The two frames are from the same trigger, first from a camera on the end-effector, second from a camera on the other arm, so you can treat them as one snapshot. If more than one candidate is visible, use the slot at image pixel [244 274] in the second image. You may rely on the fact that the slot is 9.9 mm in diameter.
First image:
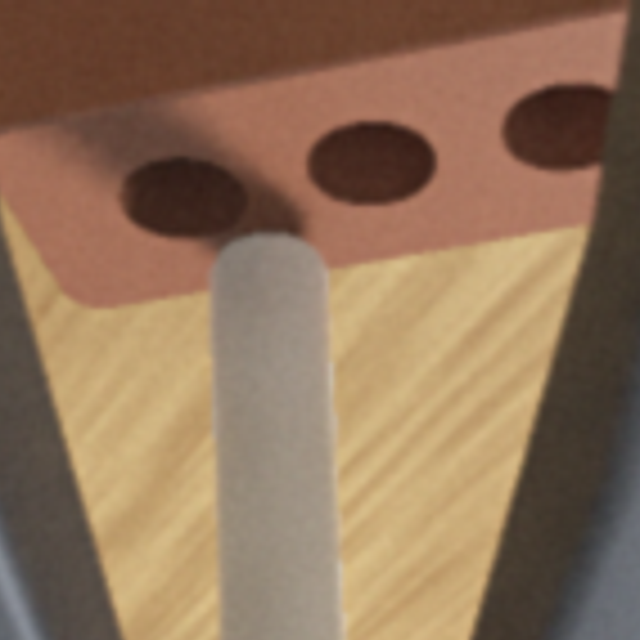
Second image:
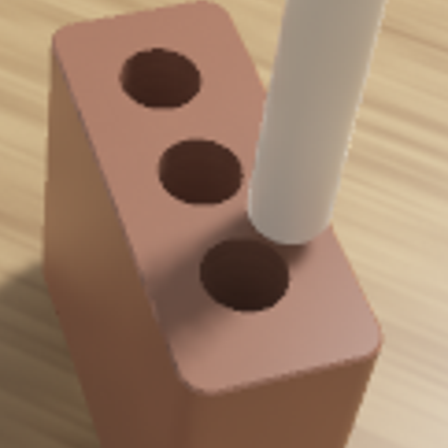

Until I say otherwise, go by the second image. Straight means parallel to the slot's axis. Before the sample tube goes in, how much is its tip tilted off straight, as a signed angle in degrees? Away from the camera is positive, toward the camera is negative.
-2°
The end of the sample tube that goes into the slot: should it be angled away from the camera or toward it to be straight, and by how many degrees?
Away from the camera, 2°
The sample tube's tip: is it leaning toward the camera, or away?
toward
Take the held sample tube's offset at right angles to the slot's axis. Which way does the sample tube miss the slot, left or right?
right
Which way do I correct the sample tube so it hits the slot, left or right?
left
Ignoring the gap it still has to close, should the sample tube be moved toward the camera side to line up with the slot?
Yes
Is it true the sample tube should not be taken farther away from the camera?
Yes
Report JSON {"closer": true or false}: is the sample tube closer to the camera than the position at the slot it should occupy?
{"closer": false}
